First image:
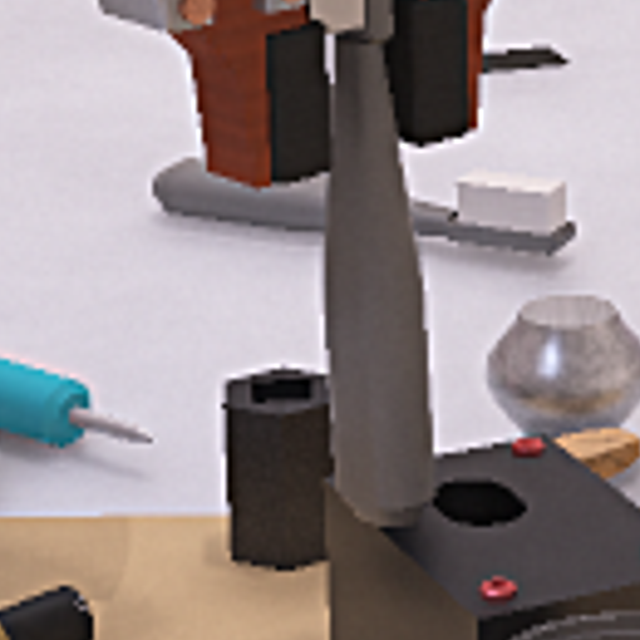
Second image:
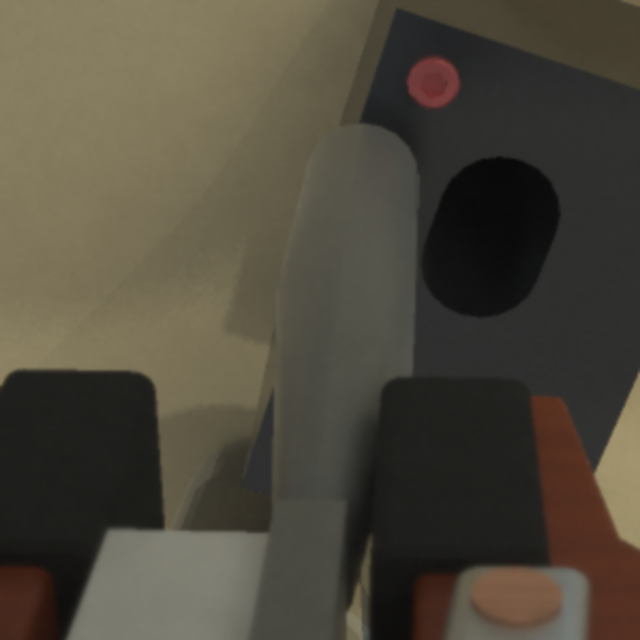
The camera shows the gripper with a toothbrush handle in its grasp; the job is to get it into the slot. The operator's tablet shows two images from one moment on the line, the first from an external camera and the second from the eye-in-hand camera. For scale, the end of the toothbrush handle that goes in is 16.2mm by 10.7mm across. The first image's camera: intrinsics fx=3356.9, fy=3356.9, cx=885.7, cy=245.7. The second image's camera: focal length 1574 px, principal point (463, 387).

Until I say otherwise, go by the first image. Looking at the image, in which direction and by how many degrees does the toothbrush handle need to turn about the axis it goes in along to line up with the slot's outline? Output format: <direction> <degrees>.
clockwise 17

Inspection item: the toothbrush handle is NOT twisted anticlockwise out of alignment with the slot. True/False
False

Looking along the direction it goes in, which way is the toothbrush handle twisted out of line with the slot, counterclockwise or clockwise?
It's twisted 17° counterclockwise out of line.

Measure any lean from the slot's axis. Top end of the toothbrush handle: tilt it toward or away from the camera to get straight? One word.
toward

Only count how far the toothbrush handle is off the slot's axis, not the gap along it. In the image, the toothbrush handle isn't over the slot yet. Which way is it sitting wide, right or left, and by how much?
Left, 12.8 mm

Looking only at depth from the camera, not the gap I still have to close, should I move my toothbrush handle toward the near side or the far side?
Toward the far side.

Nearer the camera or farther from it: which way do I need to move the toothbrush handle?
Farther from it.

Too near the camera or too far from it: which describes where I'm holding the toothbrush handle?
Too near the camera.

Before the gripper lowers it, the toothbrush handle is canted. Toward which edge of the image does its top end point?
Left

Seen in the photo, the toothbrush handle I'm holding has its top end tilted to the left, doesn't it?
Yes

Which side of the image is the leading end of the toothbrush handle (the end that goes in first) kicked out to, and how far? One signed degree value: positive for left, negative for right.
-2°
